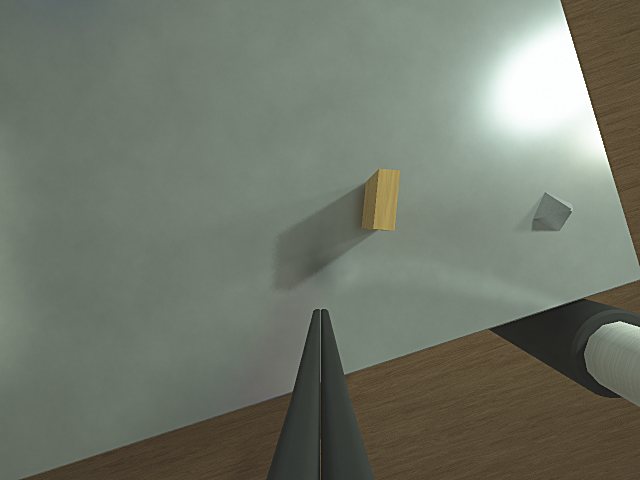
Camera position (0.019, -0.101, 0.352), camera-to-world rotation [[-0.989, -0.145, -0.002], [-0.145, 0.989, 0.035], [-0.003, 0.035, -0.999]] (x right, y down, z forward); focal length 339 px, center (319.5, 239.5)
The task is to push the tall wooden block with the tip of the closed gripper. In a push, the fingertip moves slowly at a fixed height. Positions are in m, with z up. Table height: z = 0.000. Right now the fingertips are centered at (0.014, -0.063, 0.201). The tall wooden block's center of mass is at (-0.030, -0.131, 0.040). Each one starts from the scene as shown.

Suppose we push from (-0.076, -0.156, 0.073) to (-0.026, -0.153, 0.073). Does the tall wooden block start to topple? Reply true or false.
true

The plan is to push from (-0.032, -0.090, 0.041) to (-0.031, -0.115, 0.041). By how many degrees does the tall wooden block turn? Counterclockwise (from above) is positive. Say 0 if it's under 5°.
0

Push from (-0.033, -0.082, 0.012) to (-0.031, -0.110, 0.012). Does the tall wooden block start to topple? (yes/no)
no
